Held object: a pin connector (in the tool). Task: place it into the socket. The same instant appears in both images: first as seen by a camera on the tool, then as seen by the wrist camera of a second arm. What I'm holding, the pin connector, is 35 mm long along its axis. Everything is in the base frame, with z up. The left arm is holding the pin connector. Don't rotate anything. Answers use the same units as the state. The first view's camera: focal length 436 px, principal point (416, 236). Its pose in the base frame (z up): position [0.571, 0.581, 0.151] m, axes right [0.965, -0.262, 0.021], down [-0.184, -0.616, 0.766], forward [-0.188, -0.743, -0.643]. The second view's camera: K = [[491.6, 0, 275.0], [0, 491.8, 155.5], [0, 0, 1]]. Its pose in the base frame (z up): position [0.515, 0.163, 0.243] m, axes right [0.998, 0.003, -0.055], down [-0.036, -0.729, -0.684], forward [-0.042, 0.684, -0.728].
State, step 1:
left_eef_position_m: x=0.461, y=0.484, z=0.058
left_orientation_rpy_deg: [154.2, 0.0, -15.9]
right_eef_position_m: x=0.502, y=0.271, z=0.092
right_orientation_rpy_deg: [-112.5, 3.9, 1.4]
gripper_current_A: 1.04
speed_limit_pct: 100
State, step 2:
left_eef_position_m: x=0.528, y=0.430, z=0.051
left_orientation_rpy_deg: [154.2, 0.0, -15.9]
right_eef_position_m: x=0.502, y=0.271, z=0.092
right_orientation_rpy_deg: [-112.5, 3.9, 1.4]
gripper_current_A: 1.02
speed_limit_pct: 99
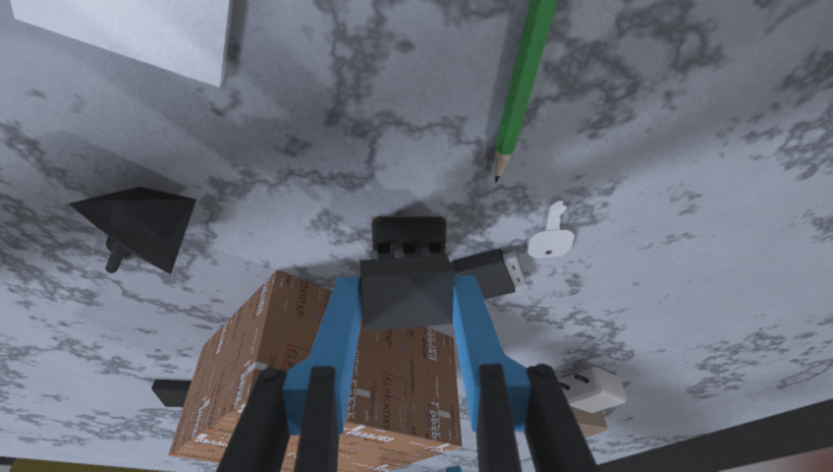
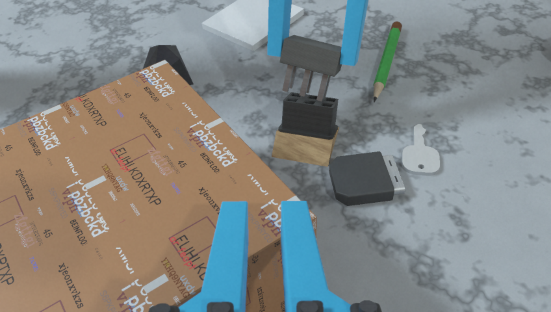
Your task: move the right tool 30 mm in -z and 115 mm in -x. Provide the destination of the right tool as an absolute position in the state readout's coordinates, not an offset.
x=0.387, y=0.271, z=0.062

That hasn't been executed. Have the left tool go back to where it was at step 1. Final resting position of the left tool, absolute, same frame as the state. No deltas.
x=0.461, y=0.484, z=0.058
